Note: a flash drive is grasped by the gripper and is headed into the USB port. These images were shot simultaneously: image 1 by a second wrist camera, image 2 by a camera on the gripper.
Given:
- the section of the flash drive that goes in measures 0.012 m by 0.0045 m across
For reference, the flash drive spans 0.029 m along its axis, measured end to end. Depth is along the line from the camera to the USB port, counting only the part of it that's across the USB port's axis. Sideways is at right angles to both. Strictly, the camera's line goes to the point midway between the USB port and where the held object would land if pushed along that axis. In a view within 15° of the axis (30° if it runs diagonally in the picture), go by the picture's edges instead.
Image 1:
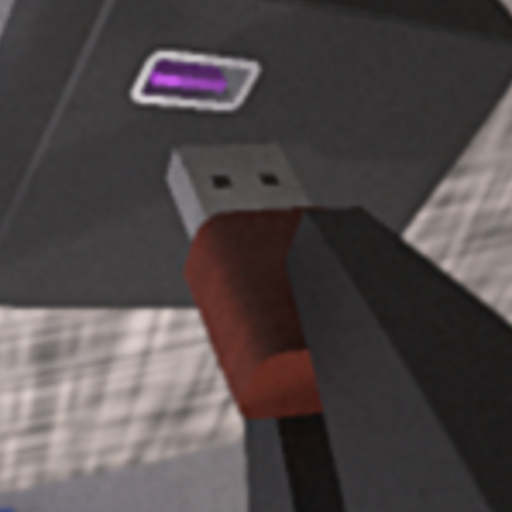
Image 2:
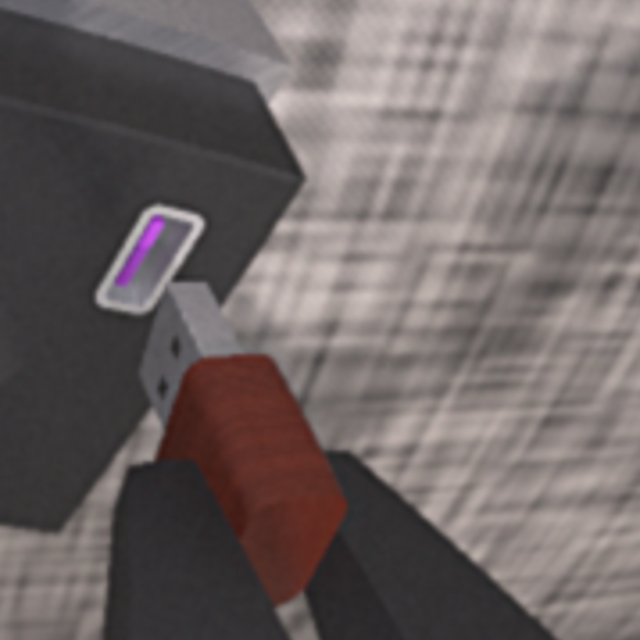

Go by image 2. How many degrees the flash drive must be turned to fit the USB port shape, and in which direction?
13° clockwise
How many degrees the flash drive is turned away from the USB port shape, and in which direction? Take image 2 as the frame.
13° counterclockwise
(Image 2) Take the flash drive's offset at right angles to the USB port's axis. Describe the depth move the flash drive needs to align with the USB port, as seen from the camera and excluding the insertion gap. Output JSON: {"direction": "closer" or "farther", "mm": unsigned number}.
{"direction": "farther", "mm": 1.6}
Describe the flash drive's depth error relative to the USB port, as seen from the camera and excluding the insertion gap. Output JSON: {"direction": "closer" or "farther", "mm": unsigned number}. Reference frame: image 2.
{"direction": "closer", "mm": 1.6}
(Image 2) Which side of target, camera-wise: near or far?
Near.
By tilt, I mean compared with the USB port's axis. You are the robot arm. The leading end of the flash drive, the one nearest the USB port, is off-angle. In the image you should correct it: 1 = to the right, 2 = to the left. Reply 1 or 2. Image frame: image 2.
1
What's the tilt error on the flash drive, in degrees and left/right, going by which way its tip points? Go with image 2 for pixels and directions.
6° left
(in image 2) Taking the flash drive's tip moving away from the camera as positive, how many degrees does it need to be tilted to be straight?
-2°
